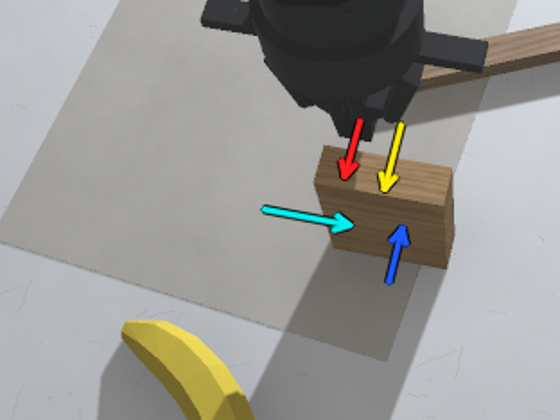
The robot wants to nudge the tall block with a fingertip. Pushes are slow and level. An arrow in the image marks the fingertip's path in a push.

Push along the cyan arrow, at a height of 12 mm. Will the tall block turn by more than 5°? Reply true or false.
false
